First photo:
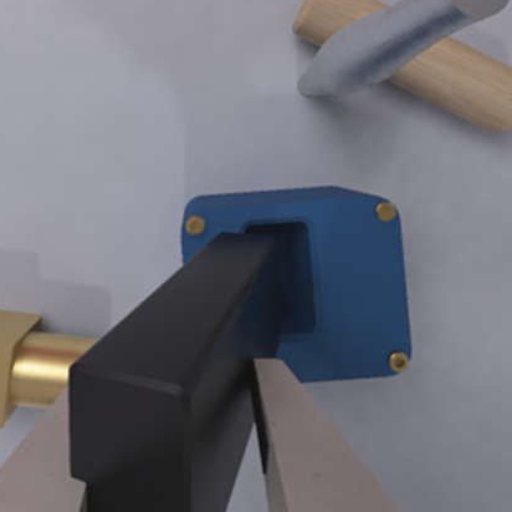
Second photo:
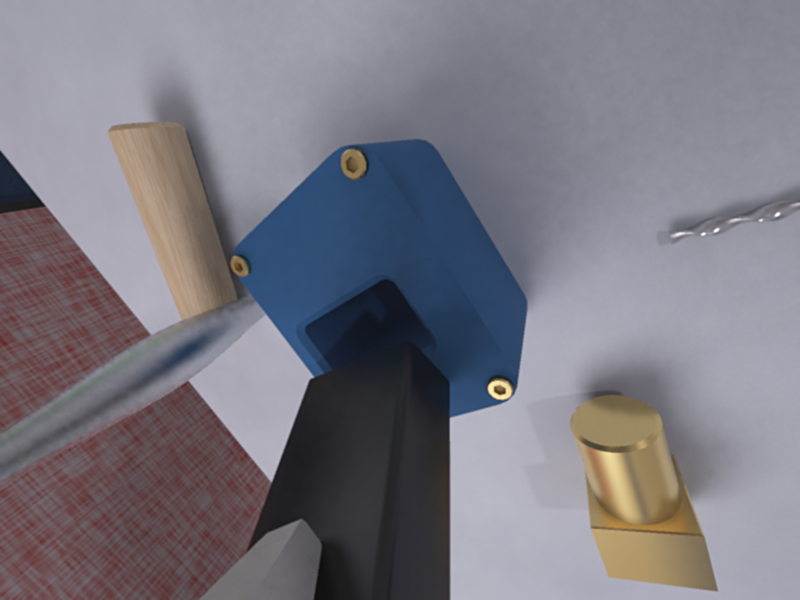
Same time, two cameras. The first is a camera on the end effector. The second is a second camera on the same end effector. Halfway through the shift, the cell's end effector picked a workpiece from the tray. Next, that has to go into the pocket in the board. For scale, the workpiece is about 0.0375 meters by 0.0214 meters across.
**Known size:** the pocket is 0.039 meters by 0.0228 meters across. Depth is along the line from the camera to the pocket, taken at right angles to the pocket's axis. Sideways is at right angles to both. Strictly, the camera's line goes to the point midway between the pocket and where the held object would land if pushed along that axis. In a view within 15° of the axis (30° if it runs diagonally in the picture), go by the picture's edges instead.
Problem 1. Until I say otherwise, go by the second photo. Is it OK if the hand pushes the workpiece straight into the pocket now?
Not yet. Tilt the workpiece's tail end 20.2° left and 4.5° towards the camera, pivoting on its tip. Roll it 4.8° counterclockwise, as seen from its tail end. Shift the workpiece 11.5 mm left and 4.0 mm towards the camera. Then guide it straight in.
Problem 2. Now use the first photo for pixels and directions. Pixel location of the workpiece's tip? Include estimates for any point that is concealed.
x=248, y=288
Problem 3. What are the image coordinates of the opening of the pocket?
x=281, y=280
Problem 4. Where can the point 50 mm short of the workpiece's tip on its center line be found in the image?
x=198, y=371
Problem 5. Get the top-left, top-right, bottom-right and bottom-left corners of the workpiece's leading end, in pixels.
x=220, y=233, x=277, y=238, x=277, y=345, x=220, y=335
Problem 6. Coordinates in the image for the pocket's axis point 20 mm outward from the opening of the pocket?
x=294, y=300
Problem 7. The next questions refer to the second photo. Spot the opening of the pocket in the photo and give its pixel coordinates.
x=360, y=338
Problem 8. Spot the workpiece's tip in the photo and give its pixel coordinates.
x=377, y=380
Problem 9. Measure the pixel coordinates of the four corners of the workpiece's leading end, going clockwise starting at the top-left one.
x=310, y=379, x=409, y=339, x=448, y=381, x=352, y=411
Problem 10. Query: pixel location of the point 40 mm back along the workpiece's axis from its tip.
x=346, y=543
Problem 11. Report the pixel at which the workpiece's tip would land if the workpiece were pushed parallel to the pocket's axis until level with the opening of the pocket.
x=384, y=370
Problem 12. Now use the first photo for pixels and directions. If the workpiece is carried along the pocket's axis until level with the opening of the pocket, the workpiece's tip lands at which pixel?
x=246, y=284
